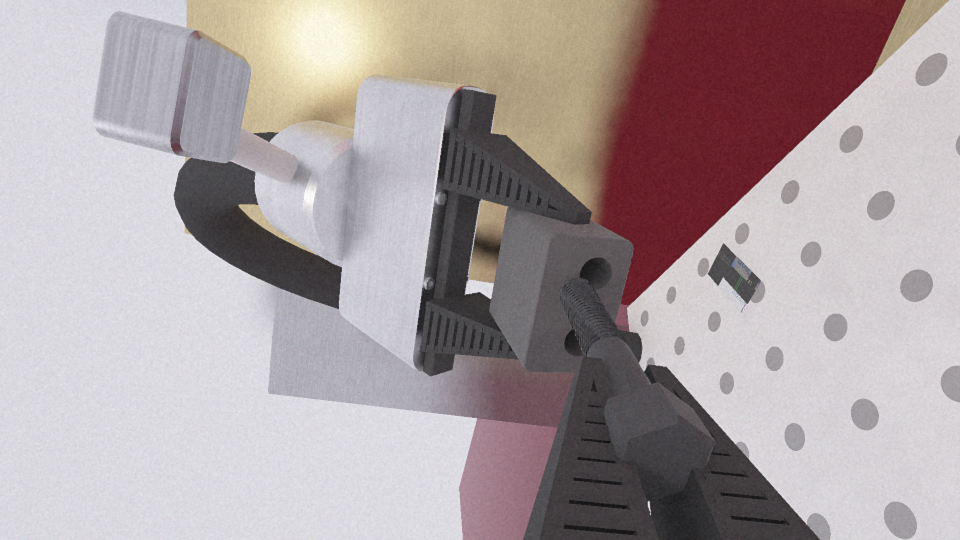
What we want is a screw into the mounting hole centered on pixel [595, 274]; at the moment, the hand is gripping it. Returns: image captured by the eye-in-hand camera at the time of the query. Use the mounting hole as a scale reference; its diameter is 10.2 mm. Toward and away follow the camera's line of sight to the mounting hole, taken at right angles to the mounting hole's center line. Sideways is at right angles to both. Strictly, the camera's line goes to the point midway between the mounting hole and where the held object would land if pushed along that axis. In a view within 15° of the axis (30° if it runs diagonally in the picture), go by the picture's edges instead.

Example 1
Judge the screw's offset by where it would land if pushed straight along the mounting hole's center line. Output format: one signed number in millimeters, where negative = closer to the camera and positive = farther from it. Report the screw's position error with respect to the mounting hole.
-3.3
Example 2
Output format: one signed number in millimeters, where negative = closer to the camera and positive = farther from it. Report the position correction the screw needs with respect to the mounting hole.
3.3
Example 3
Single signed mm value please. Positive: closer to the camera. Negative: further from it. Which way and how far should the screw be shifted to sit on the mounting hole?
-3.3
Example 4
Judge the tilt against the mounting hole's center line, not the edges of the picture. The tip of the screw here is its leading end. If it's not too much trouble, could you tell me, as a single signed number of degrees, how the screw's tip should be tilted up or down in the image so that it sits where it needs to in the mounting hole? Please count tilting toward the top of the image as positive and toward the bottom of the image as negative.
-8.8°
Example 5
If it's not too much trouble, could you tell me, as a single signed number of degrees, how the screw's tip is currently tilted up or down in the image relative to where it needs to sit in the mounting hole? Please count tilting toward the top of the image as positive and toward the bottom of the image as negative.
+8.8°
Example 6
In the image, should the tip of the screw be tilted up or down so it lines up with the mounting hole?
down
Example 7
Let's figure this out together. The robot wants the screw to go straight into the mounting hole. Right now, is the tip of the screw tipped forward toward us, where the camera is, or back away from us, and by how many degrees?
Back away from us, 7.2 degrees.
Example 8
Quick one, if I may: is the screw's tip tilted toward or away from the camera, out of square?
Away
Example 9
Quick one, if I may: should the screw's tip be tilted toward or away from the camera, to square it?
Toward
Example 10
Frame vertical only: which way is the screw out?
Toward the bottom
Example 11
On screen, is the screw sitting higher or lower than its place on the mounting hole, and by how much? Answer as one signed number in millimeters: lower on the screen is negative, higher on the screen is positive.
-7.8 mm
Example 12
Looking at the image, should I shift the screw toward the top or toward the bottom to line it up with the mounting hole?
Shift it toward the top of the image.
